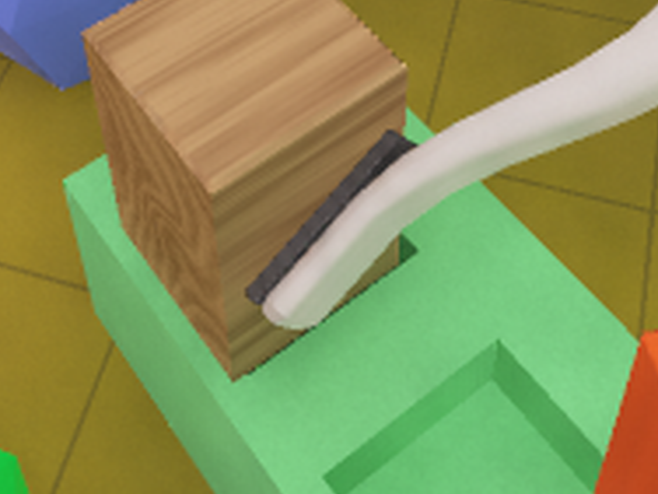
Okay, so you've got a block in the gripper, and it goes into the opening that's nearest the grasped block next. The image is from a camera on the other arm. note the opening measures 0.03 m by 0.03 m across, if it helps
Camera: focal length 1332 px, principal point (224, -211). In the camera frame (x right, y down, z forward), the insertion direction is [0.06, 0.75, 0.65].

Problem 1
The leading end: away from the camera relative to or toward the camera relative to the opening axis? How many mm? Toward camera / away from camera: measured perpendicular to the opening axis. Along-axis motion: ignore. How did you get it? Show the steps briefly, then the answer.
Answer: Leading end at (257, 248), opening at (271, 232)
Gap along the axis ≈ 2.2 mm
Pushed straight in, it lands at (258, 256)
Its miss has a component of 22.8 px toward the camera
Scale that way ≈ 6.36 px/mm
Offset = 22.8 / 6.36 = 3.6 mm
=> Toward, 3.6 mm
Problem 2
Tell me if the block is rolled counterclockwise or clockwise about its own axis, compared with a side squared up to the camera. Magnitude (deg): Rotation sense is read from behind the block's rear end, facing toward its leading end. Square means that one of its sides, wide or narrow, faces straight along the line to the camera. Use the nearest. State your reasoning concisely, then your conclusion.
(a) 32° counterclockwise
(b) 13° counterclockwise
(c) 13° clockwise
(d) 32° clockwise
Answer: Across its leading end, its midline runs from (180, 301) to (331, 198)
Square to the camera, that would run from (165, 256) to (350, 240)
So it's rolled about 32° counterclockwise
=> a
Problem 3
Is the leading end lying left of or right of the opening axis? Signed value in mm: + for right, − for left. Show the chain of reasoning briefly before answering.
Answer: Leading end at (257, 248), opening at (271, 232)
Gap along the axis ≈ 2.2 mm
Pushed straight in, it lands at (258, 256)
Its miss has a component of 15.2 px left
Scale that way ≈ 6.95 px/mm
Offset = 15.2 / 6.95 = 2.2 mm
=> -2.2
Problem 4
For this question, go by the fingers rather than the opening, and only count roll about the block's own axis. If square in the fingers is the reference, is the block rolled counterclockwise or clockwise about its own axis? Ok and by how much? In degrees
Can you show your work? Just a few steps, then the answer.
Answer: Across its leading end, its midline runs from (180, 301) to (331, 198)
Square in the fingers, that would run from (180, 301) to (331, 198)
So it's rolled about 0°
=> 0°
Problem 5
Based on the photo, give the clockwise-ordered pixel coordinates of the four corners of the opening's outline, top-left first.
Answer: (129, 214), (292, 111), (419, 251), (248, 375)
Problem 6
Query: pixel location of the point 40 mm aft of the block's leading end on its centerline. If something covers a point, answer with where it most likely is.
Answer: (243, 75)
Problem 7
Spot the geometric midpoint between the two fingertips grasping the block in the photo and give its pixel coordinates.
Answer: (199, 216)
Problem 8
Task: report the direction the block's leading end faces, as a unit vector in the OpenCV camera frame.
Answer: [0.06, 0.75, 0.65]
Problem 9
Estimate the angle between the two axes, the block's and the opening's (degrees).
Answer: 0°
